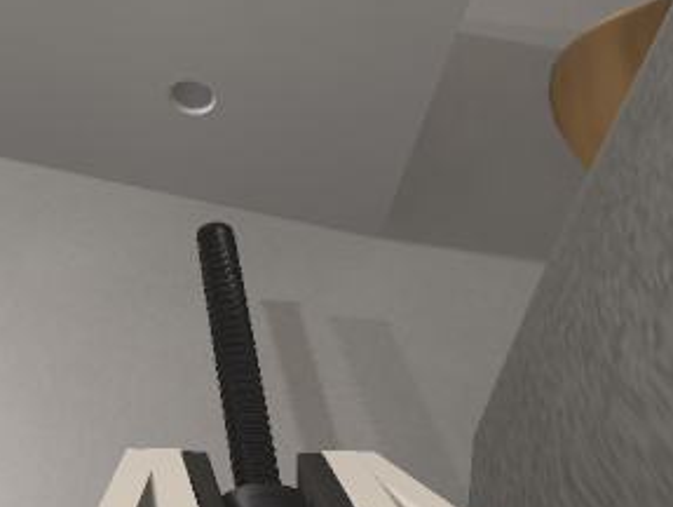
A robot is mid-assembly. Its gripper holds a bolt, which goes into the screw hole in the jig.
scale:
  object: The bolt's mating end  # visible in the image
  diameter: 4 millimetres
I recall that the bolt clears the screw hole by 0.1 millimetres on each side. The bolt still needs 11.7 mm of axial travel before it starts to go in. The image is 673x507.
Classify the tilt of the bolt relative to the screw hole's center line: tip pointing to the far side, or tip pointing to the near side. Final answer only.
far side
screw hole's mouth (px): (191, 97)
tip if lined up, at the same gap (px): (172, 183)
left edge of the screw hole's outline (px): (171, 93)

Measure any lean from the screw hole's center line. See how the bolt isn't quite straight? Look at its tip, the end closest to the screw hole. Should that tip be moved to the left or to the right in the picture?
Right

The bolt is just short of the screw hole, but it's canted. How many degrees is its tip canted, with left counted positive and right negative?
+14.7°
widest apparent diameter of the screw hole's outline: 40 px
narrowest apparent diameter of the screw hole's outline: 26 px
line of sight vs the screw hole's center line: 48.3°

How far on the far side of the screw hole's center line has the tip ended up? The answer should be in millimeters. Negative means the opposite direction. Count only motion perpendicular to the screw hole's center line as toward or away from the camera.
6.7
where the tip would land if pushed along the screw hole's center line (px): (229, 146)
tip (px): (214, 233)
